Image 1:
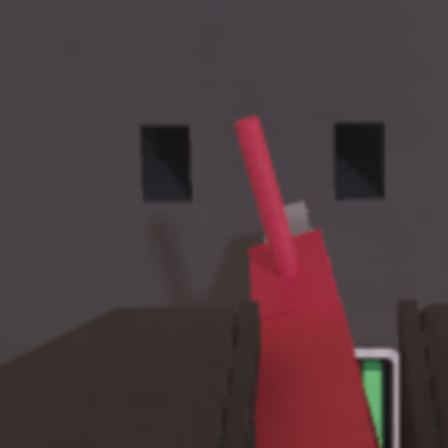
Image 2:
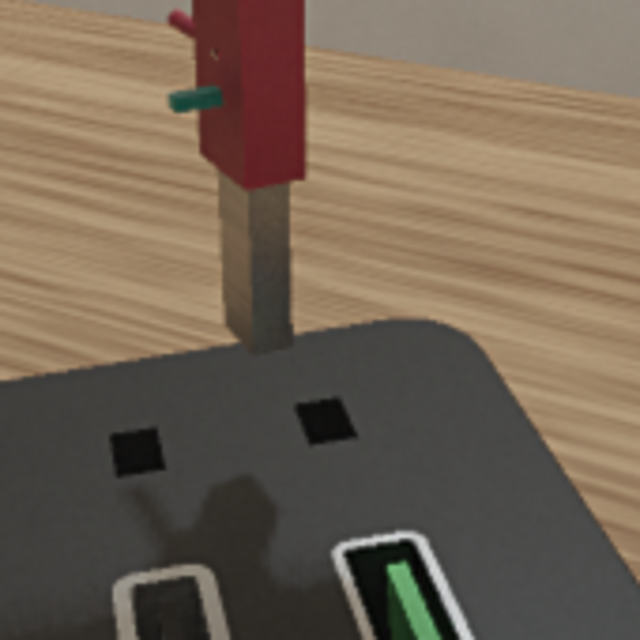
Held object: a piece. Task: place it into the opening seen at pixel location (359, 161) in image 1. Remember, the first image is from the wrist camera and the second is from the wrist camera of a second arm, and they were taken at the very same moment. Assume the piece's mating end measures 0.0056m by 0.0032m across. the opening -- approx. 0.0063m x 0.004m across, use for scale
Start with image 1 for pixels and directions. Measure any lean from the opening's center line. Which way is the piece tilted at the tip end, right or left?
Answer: Left

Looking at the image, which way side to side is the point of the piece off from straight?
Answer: Left

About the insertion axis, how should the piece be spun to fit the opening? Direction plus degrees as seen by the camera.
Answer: CW 14°

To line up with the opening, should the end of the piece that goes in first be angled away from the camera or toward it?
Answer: toward

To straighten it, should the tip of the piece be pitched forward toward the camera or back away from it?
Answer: The tip should be pitched forward toward the camera.

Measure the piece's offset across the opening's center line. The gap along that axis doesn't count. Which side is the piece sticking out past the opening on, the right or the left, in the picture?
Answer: left

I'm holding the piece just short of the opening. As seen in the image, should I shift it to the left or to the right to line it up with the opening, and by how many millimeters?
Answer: To the right, 5.2 mm

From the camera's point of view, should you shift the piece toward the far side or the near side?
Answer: The near side

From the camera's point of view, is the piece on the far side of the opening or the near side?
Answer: The far side
